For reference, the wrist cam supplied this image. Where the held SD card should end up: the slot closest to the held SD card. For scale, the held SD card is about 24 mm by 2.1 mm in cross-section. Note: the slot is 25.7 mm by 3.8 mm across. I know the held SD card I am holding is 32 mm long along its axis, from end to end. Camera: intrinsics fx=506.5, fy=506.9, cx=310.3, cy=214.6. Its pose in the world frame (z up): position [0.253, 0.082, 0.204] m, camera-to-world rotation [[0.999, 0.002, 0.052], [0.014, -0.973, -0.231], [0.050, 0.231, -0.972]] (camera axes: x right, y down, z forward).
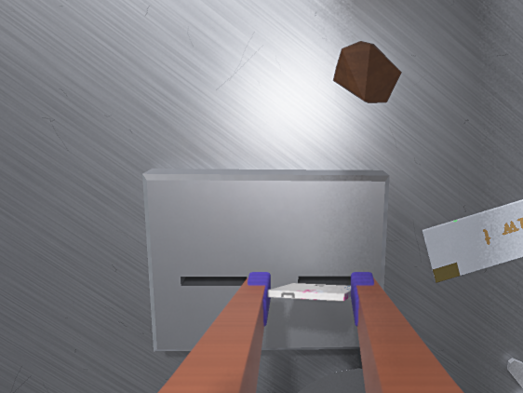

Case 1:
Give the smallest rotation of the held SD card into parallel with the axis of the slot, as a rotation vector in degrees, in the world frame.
[17, 16, 0]
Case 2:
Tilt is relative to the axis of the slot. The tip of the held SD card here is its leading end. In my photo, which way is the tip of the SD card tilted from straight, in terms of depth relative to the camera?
Away from the camera
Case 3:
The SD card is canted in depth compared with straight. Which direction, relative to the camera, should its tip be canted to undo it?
Toward the camera
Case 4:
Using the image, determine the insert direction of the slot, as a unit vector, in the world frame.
[0.00, 0.00, -1.00]
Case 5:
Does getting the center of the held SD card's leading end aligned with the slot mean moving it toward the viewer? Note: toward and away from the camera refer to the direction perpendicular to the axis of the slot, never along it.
No
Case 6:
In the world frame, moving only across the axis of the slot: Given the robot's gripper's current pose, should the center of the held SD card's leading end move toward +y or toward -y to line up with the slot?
-y
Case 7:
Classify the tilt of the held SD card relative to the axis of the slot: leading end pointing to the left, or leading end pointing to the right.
Right
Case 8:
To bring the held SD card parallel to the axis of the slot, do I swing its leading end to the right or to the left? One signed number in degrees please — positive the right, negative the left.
-11
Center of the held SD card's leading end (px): (324, 287)
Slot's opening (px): (330, 280)
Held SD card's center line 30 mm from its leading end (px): (306, 294)
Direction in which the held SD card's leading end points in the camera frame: [0.21, 0.06, 0.97]
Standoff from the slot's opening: 14 mm
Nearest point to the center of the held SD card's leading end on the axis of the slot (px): (333, 294)
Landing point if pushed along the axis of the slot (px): (322, 274)
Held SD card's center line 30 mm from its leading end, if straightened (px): (332, 323)
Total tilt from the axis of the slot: 23 degrees
